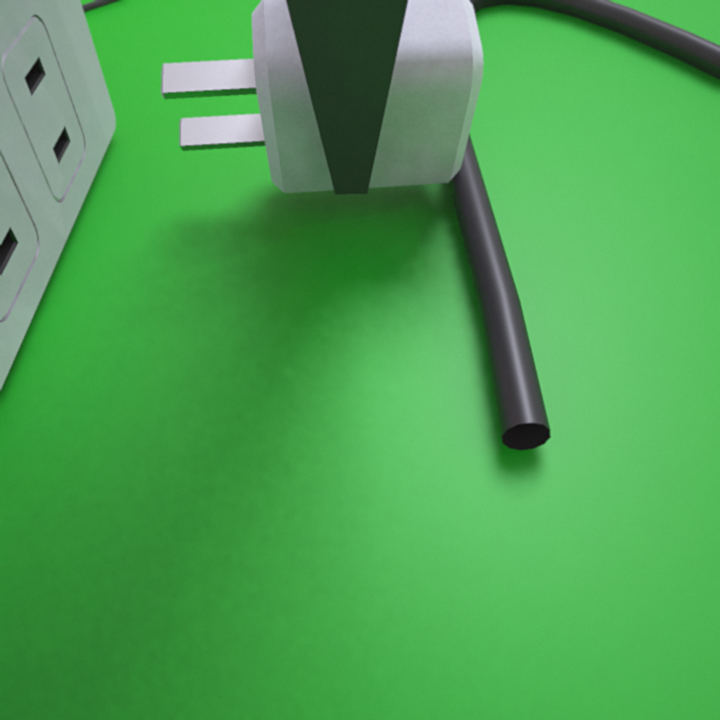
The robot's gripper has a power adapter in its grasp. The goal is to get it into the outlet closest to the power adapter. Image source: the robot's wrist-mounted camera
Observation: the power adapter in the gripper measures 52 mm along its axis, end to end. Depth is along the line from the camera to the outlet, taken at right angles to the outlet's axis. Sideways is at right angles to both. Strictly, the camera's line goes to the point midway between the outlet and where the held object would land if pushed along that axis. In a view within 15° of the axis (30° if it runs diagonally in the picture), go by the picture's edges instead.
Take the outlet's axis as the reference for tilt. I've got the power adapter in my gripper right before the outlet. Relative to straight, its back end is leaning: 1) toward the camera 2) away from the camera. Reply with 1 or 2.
2
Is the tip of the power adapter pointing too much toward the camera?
Yes
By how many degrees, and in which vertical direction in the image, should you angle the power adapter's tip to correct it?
2.2° up
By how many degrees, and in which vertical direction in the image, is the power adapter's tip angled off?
2.2° down
